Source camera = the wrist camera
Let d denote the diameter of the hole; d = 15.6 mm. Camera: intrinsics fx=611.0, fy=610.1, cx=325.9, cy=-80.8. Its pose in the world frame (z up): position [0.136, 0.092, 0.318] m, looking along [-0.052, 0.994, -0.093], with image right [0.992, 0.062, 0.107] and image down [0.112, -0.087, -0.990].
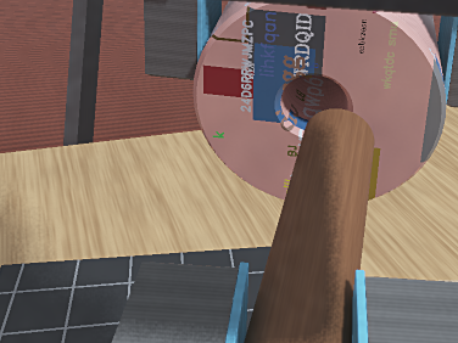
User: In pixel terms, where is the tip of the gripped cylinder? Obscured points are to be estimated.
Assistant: (340,133)

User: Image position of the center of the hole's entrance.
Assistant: (313,107)

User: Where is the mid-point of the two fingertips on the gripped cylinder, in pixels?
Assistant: (298,320)

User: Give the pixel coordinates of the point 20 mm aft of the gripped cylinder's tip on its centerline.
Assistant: (324,211)

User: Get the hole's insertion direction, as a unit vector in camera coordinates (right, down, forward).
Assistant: [0.09, -0.32, 0.94]

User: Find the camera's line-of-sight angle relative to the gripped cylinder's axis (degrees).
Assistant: 38°

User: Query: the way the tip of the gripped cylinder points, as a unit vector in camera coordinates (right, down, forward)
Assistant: [0.15, -0.32, 0.94]

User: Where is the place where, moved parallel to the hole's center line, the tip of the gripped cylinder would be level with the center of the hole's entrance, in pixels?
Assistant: (345,81)

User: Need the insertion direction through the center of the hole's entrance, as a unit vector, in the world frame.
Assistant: [0.00, 0.97, 0.24]

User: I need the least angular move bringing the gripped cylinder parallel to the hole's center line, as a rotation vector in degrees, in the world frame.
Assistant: [0, -1, 4]

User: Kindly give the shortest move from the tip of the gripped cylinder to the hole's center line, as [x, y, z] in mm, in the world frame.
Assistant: [-6.4, 1.9, -7.6]

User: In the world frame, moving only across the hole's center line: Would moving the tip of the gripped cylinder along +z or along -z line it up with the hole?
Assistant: -z

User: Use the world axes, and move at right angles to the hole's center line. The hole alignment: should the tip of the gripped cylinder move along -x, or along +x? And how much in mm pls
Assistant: -x, 6 mm

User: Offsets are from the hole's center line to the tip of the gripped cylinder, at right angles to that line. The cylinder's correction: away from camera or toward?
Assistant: Away from the camera.

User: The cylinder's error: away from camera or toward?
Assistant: Toward the camera.

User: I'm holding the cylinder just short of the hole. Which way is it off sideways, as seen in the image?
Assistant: Right.

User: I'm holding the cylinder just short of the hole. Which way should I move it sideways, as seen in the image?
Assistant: Left.

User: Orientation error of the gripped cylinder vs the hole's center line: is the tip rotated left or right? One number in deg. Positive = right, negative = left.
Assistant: 4

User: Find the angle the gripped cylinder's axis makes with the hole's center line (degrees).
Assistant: 4°
